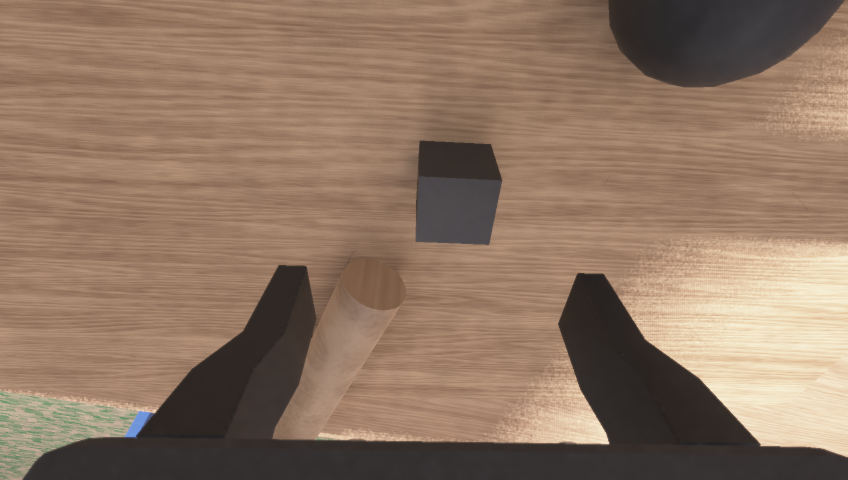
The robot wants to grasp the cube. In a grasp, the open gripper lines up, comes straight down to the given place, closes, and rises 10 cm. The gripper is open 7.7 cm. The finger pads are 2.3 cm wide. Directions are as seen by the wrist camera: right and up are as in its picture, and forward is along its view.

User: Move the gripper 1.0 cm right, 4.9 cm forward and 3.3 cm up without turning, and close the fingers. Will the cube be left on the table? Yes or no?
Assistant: No

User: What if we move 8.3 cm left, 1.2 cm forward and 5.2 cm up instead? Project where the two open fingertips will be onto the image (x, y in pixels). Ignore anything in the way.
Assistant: (67, 131) and (304, 140)

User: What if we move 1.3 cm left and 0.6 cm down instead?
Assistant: (269, 314) and (525, 320)

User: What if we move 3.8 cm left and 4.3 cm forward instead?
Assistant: (246, 279) and (436, 284)

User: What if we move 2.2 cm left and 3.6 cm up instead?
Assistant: (238, 174) and (494, 183)

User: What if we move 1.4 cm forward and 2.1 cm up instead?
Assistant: (323, 226) and (551, 233)

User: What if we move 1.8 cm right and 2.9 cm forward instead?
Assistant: (383, 283) and (587, 288)

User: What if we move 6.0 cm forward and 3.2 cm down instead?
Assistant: (349, 348) and (519, 352)
